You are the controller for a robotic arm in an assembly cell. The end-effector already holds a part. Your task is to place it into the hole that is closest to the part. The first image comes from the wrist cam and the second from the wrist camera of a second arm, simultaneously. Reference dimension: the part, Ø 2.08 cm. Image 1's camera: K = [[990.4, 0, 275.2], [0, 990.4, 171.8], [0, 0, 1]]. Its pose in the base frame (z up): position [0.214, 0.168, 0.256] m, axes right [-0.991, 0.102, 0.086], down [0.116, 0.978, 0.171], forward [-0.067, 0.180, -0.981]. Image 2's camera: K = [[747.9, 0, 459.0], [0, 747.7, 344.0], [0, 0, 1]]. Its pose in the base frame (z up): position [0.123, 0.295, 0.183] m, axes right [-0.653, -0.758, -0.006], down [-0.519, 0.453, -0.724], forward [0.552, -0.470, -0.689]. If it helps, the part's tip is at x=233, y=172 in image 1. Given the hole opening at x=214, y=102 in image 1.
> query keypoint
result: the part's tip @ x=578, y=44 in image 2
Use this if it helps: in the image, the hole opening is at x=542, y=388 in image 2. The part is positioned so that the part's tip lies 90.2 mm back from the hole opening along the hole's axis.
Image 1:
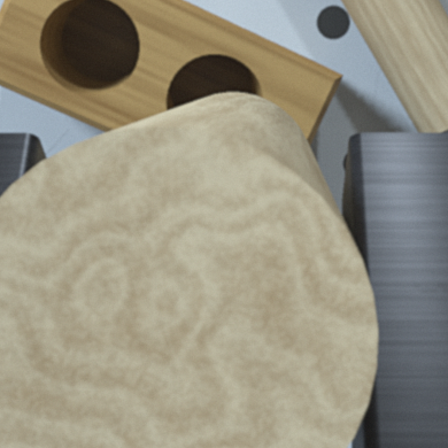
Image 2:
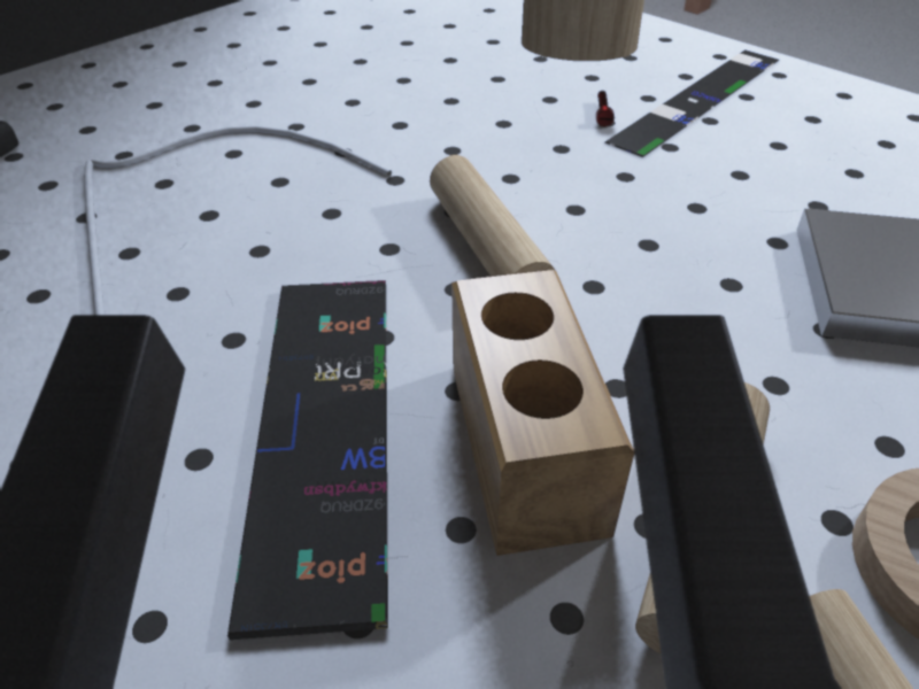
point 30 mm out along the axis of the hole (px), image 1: x=219, y=118
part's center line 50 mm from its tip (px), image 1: x=207, y=236
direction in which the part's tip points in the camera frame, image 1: [0.00, -0.10, 0.99]
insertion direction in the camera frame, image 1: [-0.09, -0.17, 0.98]
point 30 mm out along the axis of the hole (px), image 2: x=551, y=300
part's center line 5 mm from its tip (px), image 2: x=581, y=14
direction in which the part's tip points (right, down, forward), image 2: [0.00, 0.80, 0.60]
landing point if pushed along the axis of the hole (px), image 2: x=543, y=388
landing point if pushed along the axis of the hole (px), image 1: x=215, y=101
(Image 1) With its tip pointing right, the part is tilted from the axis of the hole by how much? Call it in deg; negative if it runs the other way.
5
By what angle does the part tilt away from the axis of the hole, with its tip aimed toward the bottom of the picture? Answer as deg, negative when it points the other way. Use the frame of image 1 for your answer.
4
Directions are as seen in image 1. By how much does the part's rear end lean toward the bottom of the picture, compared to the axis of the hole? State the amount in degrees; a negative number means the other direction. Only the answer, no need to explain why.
-4
